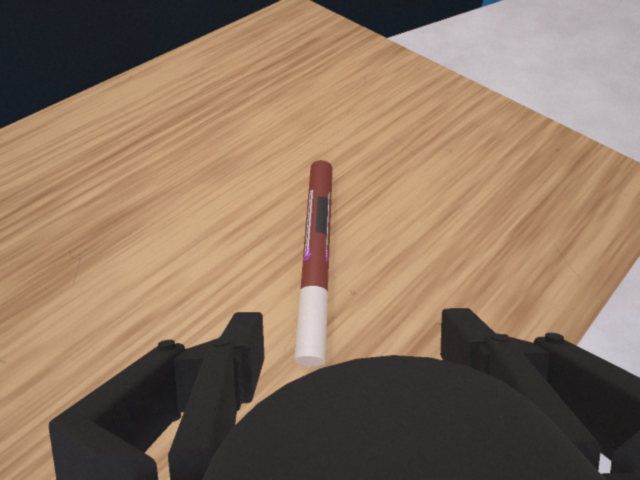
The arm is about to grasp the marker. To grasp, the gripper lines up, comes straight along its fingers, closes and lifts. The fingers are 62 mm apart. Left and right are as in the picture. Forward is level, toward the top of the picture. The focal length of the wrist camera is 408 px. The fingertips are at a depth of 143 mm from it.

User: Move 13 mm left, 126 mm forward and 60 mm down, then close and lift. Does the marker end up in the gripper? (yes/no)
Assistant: no

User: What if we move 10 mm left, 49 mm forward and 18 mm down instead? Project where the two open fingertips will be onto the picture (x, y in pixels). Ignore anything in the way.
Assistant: (256, 248) and (392, 246)

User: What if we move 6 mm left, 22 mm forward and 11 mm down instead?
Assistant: (256, 295) and (410, 292)
